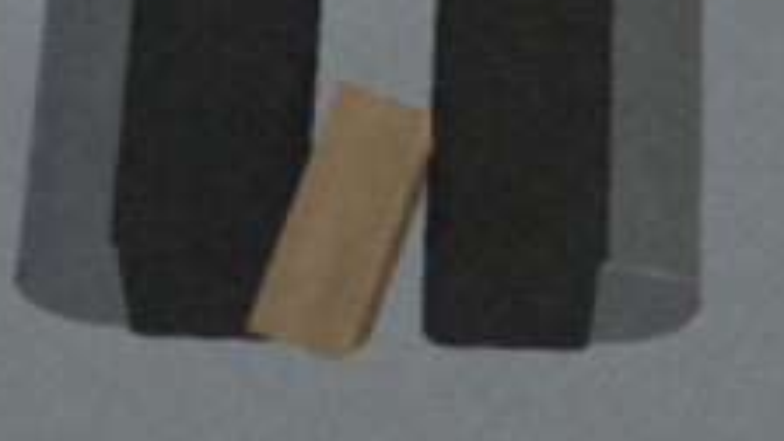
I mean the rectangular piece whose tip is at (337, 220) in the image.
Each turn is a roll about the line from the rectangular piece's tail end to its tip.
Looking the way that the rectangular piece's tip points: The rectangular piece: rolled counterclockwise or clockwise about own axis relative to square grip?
counterclockwise
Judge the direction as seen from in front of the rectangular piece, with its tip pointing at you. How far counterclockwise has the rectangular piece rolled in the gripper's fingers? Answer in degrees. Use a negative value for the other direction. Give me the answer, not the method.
-17.7
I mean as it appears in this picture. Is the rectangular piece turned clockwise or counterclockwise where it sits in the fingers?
clockwise
